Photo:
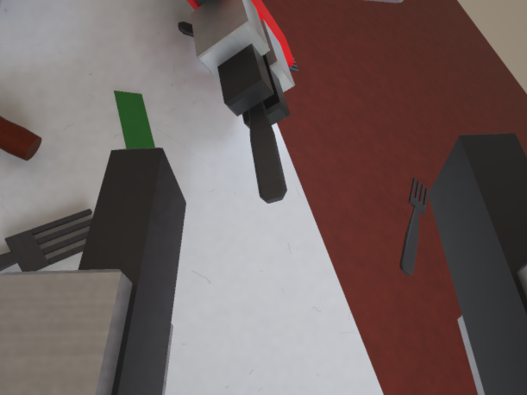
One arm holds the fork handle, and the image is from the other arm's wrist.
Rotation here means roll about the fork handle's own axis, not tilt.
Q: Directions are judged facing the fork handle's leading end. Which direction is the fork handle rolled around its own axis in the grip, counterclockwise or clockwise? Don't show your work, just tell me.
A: Clockwise
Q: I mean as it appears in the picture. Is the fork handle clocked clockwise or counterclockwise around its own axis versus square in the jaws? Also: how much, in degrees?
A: Clockwise, 16.9°
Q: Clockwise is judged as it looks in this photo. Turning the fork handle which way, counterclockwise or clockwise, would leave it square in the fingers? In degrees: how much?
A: Counterclockwise, 16.9°
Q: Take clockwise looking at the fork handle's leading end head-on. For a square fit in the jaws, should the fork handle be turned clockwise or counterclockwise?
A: Counterclockwise
